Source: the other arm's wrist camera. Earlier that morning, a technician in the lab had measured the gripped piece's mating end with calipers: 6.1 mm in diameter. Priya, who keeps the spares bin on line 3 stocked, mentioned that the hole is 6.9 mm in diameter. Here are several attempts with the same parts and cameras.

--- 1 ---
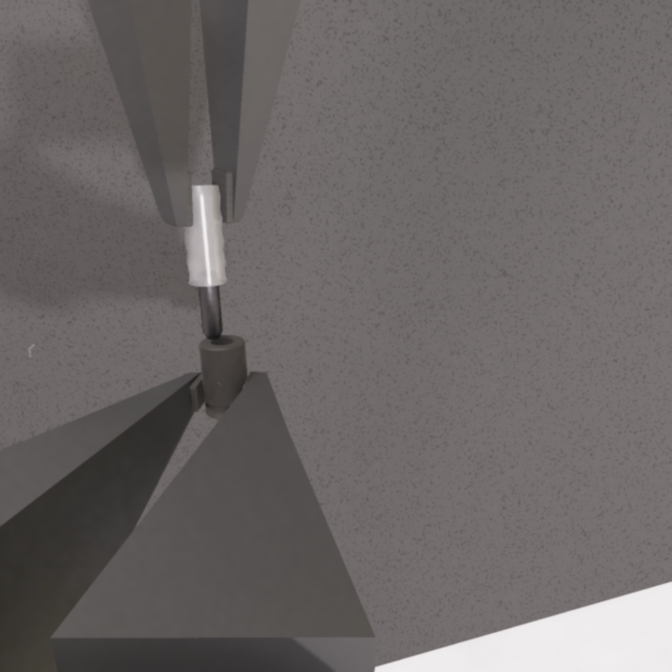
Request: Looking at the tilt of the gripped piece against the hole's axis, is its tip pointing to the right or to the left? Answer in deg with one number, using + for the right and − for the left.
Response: 0
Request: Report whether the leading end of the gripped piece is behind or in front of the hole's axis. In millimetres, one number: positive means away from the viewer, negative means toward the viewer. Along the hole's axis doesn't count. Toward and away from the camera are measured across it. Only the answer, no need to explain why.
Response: +4.0

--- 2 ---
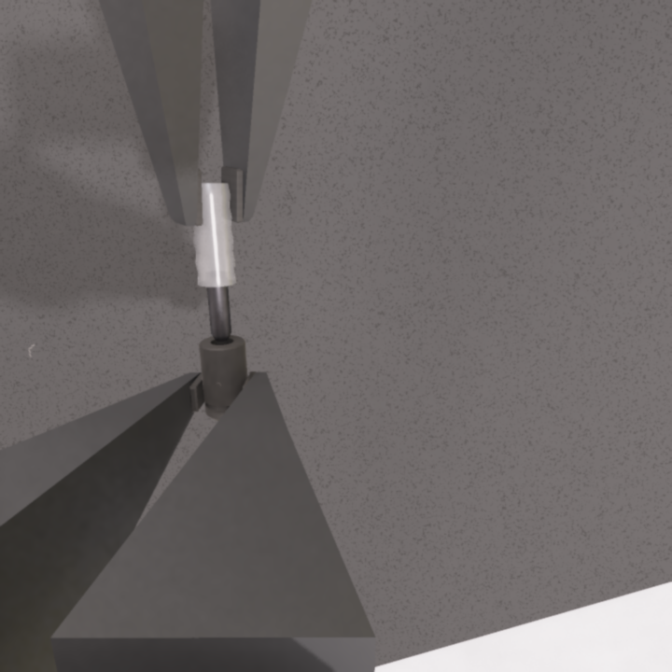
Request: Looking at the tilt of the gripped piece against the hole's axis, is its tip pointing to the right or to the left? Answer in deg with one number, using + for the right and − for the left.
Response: 0
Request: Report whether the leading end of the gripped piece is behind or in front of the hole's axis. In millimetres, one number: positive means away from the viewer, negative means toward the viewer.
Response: 0.0

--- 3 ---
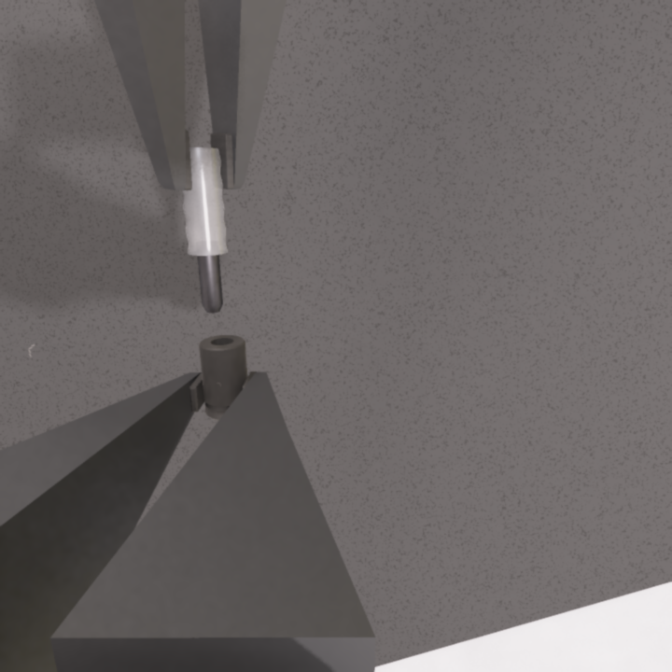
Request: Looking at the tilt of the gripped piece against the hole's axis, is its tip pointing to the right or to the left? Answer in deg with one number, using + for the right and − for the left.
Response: 0
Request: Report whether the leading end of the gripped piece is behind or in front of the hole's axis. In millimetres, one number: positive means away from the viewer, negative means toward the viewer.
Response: +0.5

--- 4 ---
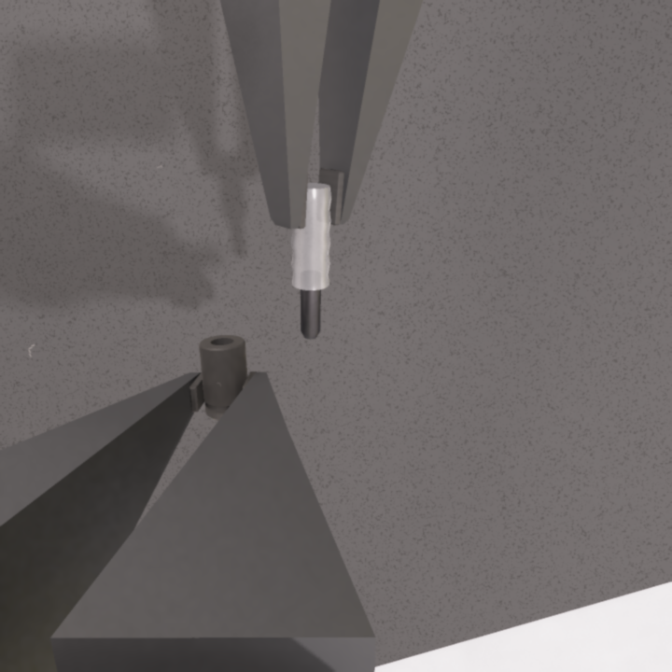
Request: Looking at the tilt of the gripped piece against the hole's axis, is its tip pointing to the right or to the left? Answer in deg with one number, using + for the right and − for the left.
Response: -1
